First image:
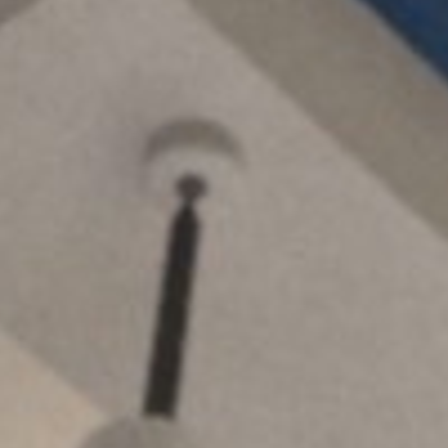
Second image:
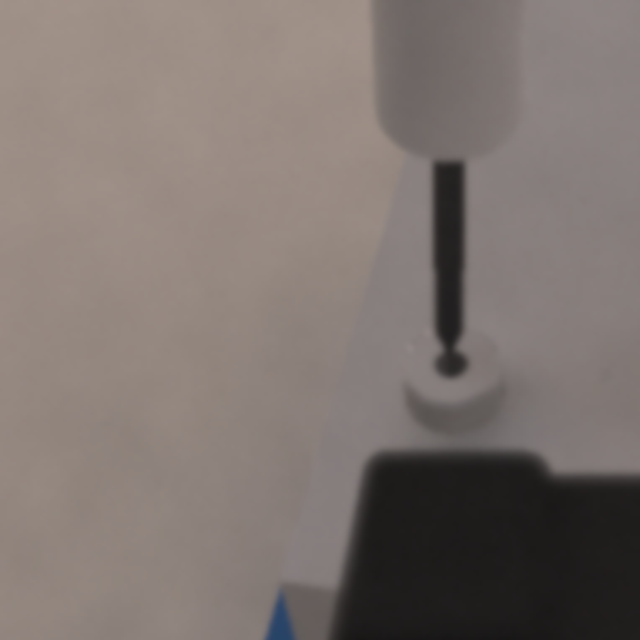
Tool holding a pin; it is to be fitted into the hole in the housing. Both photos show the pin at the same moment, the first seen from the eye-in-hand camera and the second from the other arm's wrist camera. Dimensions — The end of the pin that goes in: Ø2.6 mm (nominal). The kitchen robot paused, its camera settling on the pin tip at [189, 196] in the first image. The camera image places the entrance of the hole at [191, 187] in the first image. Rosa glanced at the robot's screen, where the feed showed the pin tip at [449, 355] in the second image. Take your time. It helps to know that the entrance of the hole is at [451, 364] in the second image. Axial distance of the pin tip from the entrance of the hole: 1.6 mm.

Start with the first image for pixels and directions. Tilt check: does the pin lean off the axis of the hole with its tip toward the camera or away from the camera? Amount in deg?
toward, 4°

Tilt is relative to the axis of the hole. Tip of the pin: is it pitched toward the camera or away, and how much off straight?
Toward, 4°

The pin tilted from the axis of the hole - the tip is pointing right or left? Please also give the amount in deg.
right, 2°
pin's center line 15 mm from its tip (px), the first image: [173, 313]
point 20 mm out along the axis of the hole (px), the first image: [179, 333]
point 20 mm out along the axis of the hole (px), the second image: [432, 221]
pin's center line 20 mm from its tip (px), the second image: [448, 208]
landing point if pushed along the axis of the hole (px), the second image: [450, 365]
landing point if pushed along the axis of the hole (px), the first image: [190, 186]

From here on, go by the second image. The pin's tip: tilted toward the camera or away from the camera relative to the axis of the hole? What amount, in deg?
0°
